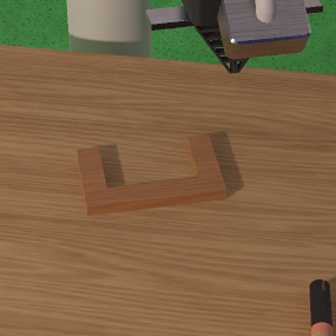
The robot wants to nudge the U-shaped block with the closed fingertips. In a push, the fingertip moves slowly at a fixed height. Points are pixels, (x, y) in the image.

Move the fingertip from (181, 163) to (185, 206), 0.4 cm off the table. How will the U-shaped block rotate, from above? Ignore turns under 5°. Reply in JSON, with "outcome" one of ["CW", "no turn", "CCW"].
{"outcome": "CW"}
